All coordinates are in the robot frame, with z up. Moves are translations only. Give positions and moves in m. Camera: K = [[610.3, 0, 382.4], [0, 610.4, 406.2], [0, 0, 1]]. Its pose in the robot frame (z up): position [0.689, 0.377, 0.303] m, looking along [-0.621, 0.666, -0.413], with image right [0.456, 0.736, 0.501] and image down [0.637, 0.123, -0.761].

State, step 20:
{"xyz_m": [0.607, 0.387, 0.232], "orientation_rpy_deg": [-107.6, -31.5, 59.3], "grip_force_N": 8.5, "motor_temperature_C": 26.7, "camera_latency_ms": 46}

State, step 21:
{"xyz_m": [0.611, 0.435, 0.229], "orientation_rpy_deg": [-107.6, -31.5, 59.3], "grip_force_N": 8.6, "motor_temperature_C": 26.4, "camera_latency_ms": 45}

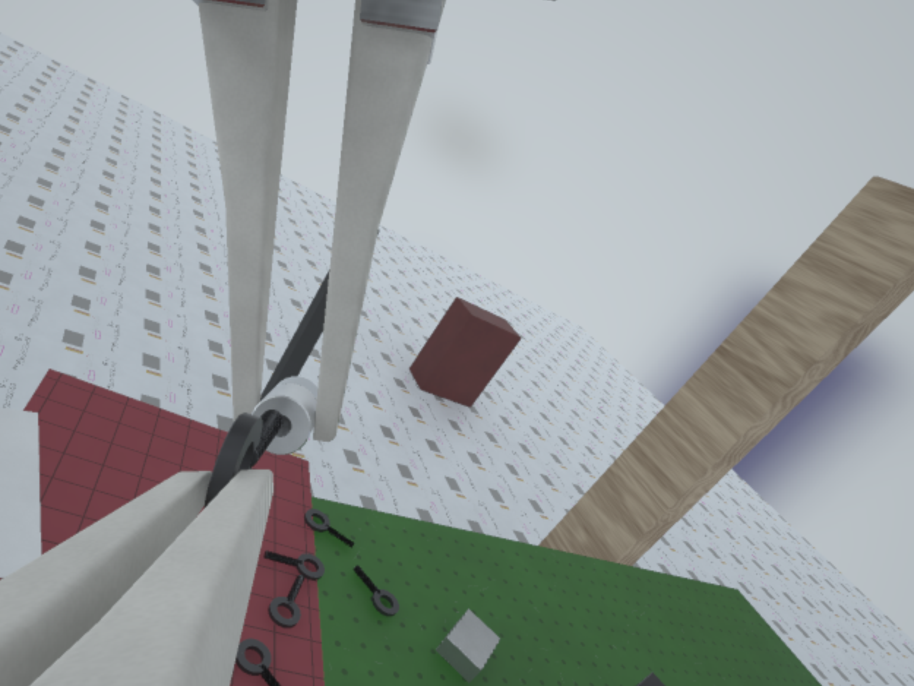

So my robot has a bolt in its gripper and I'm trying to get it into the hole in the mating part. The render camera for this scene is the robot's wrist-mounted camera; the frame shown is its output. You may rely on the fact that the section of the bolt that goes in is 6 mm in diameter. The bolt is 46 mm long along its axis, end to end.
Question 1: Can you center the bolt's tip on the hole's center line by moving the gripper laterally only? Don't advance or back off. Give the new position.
[0.613, 0.436, 0.226]
